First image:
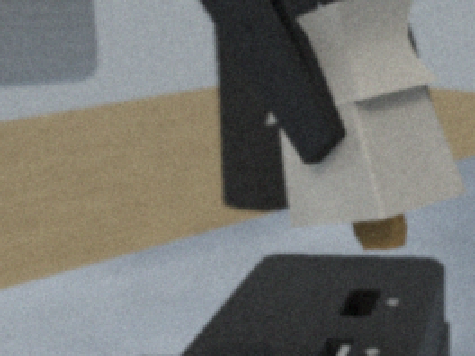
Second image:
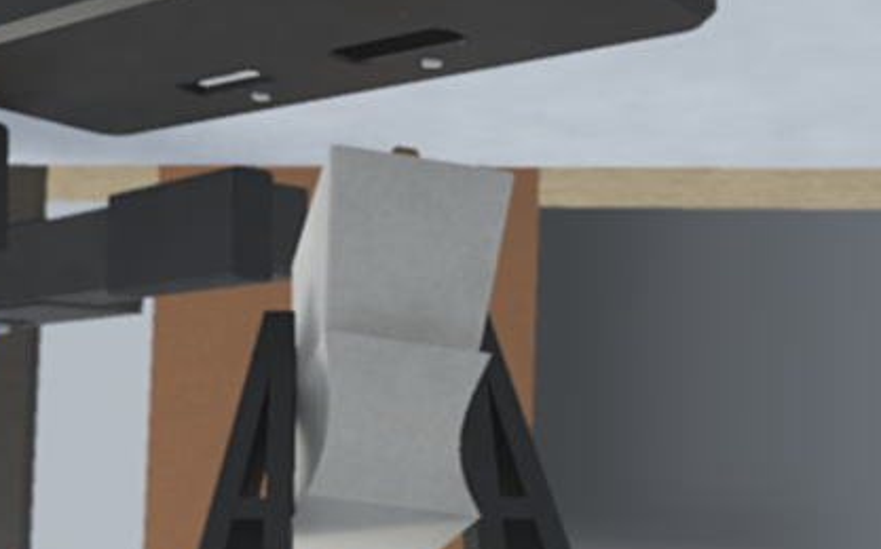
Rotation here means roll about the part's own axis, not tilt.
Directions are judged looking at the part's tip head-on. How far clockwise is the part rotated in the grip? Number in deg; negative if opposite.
-8

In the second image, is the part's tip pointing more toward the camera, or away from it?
Away
